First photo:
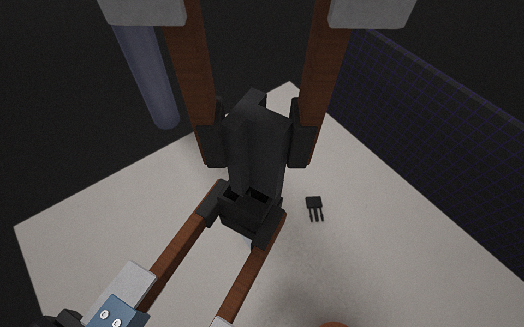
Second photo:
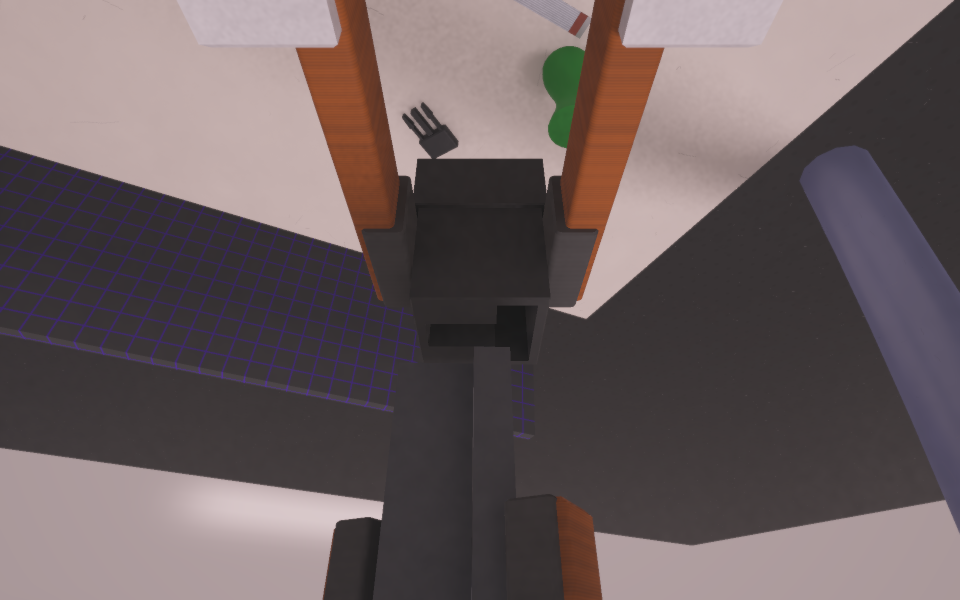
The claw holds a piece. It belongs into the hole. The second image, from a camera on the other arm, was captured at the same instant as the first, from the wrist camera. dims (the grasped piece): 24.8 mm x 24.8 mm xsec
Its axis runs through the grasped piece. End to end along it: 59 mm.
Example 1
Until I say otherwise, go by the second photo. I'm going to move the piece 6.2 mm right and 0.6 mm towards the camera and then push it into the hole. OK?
Yes. It's already straight, so go ahead.
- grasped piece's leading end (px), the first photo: [260, 184]
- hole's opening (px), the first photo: [251, 187]
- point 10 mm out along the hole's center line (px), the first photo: [250, 180]
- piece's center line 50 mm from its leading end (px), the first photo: [261, 129]
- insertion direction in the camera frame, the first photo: [-0.02, 0.54, 0.84]
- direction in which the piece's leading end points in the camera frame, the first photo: [-0.02, 0.54, 0.84]
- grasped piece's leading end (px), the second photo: [453, 372]
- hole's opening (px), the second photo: [480, 335]
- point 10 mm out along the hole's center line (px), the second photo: [480, 372]
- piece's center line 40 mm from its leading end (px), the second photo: [446, 563]
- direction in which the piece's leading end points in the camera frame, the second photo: [0.00, -0.82, 0.58]
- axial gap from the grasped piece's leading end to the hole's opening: 9.9 mm
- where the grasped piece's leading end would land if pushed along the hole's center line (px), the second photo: [454, 336]
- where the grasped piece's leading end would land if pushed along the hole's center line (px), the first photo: [260, 191]
